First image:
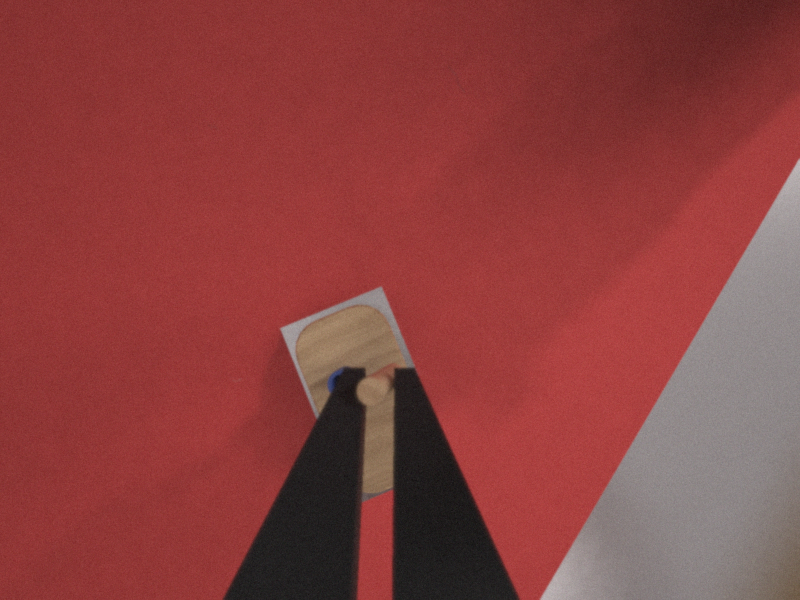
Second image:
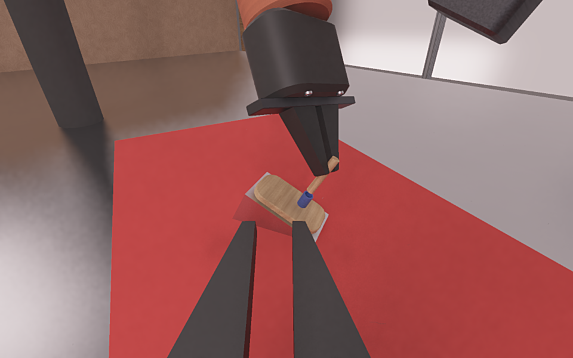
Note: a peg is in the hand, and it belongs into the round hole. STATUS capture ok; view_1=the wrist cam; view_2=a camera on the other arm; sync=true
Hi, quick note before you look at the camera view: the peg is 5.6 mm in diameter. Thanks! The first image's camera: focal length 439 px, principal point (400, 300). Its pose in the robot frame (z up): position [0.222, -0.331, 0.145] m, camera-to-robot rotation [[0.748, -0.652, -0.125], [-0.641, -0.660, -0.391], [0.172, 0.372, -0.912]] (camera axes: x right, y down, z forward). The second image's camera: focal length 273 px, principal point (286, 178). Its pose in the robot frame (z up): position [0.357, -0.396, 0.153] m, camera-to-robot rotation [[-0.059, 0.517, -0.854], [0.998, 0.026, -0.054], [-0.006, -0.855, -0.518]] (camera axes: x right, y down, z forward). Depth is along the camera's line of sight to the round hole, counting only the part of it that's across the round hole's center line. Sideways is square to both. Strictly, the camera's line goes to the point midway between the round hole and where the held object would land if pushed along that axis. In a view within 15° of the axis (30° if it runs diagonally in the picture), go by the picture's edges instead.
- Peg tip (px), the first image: (393, 373)
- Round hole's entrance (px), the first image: (341, 384)
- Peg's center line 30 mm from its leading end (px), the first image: (371, 390)
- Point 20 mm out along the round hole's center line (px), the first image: (331, 395)
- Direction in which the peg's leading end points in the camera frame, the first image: [0.14, 0.05, 0.99]
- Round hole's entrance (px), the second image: (308, 194)
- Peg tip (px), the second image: (310, 191)
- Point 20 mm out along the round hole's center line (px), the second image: (320, 178)
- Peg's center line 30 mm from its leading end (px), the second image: (334, 160)
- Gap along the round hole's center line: 17 mm
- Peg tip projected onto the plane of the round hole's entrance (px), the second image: (299, 205)
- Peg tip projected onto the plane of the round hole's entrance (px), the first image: (394, 366)
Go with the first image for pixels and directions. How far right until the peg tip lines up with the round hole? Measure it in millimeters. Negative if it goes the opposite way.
-16
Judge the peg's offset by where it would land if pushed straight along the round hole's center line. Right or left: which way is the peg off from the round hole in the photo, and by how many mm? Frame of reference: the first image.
Right, 16 mm
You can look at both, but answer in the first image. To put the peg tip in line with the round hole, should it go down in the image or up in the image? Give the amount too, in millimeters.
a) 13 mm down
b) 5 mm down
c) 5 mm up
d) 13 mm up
b
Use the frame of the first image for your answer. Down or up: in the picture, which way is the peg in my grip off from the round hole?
up
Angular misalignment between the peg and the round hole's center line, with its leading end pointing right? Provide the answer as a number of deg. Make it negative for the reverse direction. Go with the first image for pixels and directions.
7.8
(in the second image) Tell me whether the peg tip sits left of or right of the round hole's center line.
Left
